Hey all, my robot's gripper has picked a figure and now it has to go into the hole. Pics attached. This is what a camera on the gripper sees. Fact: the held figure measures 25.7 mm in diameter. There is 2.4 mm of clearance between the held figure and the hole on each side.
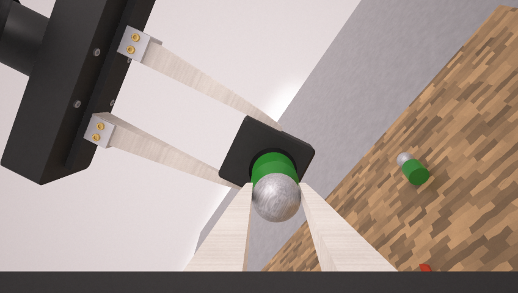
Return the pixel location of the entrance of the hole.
[272, 171]
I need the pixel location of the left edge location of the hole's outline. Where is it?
[249, 174]
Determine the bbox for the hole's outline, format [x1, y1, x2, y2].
[248, 147, 296, 194]
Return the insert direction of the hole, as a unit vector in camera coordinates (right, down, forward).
[0.01, -0.19, 0.98]
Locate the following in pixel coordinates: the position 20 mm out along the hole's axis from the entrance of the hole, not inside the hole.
[274, 180]
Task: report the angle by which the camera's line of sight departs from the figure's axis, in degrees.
15°
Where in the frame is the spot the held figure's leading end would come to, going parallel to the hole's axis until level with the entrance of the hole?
[272, 168]
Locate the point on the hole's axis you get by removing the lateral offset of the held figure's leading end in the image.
[273, 176]
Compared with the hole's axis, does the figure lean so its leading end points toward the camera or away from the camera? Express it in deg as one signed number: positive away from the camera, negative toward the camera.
0
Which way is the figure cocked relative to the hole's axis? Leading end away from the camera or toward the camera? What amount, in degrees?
0°
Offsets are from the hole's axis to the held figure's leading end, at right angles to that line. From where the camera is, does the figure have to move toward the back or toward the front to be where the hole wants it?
back
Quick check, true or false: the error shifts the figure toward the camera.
True
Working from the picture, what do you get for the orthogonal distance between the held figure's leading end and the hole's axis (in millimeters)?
1.8 mm
